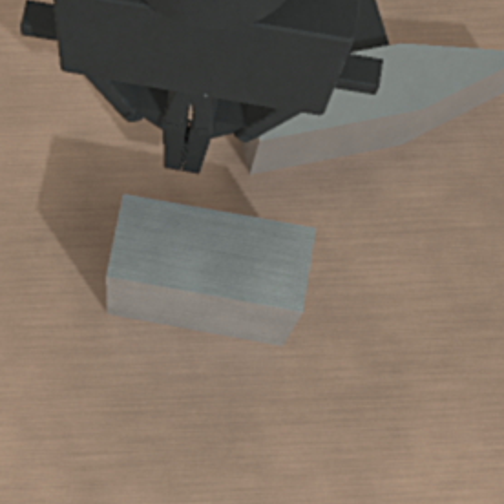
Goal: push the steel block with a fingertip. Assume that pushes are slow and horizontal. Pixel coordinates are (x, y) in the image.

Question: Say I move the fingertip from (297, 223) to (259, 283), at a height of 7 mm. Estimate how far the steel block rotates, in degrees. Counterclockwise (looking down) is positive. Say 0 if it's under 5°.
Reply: -10
